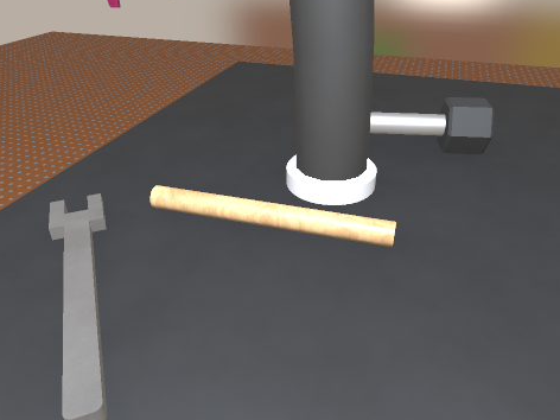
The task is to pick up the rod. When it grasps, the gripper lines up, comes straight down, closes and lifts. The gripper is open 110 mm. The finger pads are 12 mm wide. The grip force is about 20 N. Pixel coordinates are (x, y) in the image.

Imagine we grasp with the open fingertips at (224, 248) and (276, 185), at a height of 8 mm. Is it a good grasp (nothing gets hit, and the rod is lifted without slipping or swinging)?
Yes
